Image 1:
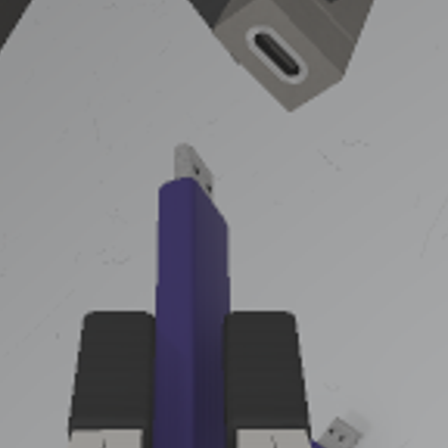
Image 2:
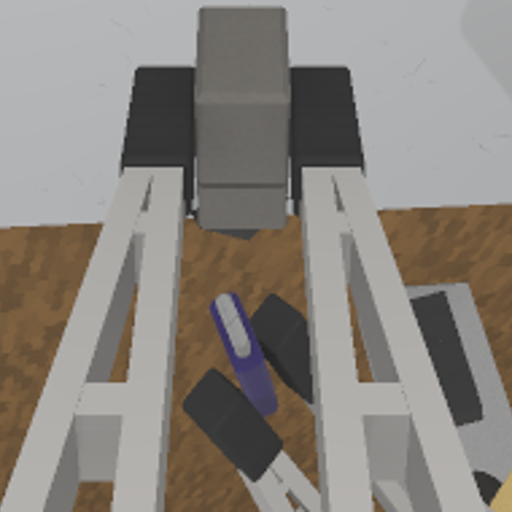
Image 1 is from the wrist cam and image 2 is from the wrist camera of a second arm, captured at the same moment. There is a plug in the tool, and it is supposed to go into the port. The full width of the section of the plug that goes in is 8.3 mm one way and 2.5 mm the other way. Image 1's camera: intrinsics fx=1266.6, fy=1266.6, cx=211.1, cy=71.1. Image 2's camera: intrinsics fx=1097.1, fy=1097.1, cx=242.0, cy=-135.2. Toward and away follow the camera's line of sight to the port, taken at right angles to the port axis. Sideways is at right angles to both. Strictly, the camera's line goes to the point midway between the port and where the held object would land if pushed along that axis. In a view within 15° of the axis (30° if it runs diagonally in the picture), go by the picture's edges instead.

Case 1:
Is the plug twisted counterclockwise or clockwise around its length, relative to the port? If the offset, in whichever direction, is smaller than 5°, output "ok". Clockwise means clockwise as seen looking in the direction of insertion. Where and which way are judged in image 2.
Clockwise
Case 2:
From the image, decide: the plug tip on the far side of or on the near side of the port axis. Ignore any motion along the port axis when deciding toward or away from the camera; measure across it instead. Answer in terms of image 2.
Near side
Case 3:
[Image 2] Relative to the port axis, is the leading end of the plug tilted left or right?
Left
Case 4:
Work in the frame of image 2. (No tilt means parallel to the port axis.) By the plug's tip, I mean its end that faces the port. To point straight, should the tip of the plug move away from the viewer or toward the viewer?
away
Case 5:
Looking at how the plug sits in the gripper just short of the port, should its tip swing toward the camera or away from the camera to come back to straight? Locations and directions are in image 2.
Its tip should swing 20° away from the camera.
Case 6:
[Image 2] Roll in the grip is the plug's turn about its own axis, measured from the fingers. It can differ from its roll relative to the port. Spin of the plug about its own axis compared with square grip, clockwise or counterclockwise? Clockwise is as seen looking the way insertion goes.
Counterclockwise
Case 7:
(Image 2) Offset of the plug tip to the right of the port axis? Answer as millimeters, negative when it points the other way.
-1.7
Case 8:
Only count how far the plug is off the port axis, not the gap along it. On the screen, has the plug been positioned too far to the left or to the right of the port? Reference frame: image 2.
It has been positioned too far to the left.
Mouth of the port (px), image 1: [277, 54]
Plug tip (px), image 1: [193, 162]
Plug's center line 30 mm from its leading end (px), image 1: [194, 366]
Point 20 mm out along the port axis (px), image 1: [237, 135]
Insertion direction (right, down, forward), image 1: [0.30, -0.55, 0.78]
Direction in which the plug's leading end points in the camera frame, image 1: [-0.01, -0.71, 0.70]
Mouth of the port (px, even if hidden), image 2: [242, 176]
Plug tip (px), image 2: [231, 319]
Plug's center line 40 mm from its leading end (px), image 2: [252, 376]
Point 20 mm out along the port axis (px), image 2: [242, 267]
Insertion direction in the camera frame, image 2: [0.00, -0.83, -0.56]
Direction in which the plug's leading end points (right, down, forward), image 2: [-0.09, -0.59, -0.81]
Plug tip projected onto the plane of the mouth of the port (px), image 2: [230, 194]
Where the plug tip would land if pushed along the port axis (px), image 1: [254, 44]
